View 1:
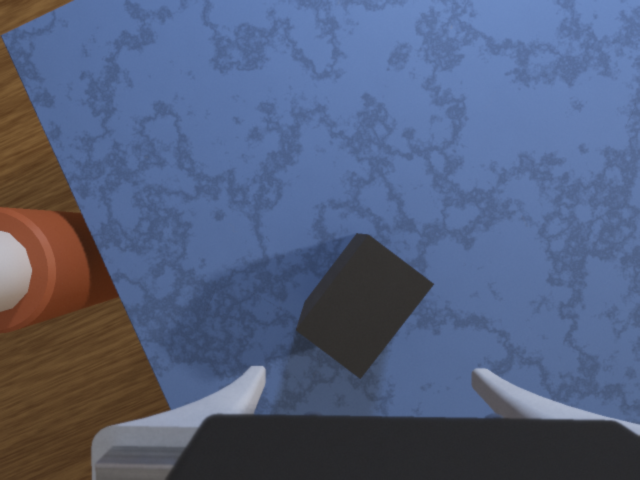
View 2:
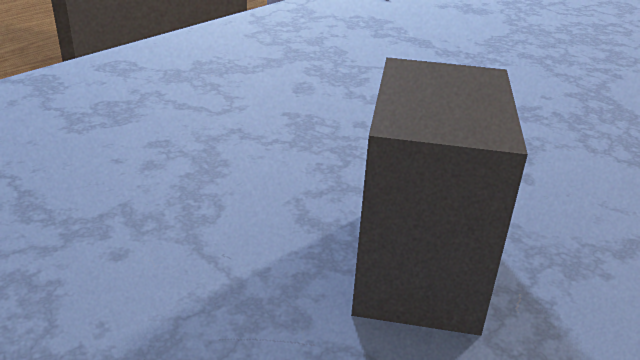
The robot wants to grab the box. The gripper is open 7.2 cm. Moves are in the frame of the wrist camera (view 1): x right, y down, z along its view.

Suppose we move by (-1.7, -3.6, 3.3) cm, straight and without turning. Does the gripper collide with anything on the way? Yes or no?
No

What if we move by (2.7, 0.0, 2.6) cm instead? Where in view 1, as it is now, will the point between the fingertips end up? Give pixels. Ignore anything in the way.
(421, 351)

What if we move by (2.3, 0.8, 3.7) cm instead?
(406, 360)

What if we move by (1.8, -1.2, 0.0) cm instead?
(419, 344)

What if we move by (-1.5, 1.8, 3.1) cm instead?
(323, 387)
